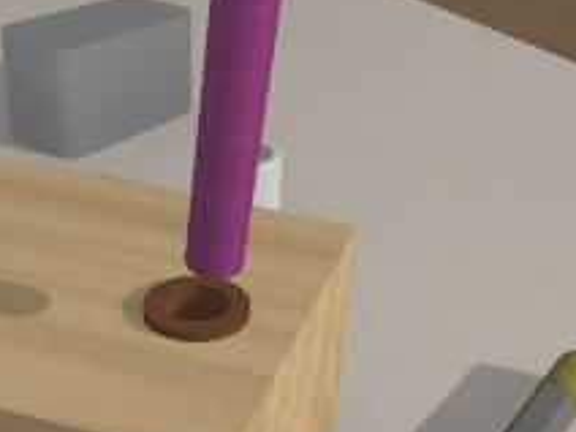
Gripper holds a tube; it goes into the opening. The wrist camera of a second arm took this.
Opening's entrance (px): (196, 302)
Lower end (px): (214, 261)
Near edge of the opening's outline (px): (196, 321)
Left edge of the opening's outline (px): (163, 302)
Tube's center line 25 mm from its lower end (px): (241, 39)
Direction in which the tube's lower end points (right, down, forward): [-0.16, 0.82, 0.56]
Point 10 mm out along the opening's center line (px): (197, 226)
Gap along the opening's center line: 9 mm
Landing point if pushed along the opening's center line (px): (212, 335)
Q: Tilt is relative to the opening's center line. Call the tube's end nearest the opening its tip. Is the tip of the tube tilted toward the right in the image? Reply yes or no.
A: no
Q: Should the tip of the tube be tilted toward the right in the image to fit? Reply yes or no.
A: yes
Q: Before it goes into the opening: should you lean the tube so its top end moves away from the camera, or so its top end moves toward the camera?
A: away
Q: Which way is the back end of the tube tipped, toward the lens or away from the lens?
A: Toward the lens
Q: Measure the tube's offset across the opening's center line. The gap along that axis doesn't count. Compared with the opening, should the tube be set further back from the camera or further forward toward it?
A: Further back
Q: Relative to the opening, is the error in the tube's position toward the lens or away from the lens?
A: Toward the lens
